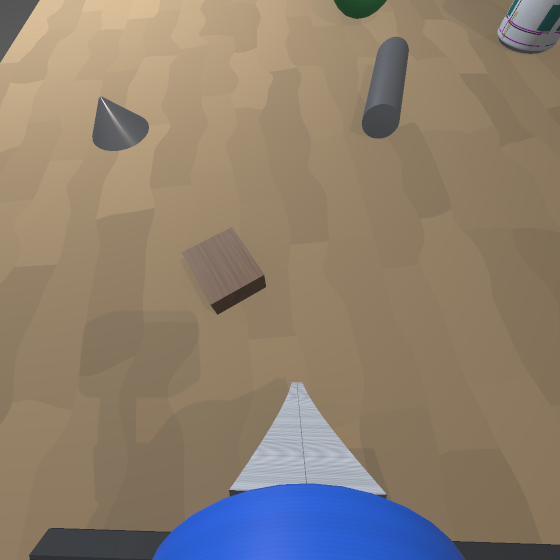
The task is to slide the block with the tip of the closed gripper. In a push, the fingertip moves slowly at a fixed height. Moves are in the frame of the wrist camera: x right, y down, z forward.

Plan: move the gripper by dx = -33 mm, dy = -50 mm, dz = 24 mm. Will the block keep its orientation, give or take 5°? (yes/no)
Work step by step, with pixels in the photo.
The push goes from (296, 397) to (233, 286).
In the photo, it goes mostly up.
The center of mass is at (224, 270).
The push's line passes through the center of mass.
Pushing up, through the center of mass, slides it with almost no turn.
Answer: yes
